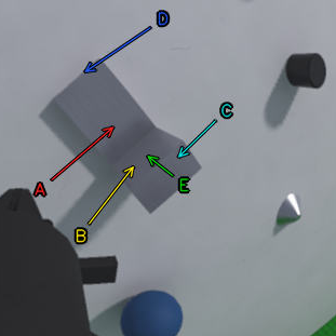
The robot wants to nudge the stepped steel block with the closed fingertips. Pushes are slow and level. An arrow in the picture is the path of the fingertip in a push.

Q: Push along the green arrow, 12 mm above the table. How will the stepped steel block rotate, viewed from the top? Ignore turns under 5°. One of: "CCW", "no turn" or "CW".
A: no turn
